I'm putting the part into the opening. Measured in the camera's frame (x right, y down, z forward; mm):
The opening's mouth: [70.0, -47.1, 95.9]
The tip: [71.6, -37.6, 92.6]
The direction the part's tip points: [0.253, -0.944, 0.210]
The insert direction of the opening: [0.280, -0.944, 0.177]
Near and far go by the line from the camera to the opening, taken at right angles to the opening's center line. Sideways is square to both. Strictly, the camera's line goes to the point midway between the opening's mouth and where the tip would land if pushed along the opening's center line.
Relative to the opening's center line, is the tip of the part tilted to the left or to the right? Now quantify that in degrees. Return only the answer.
2.3° left

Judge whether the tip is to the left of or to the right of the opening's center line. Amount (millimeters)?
4.4 mm right

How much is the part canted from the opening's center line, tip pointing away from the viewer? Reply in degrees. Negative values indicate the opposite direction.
0.8
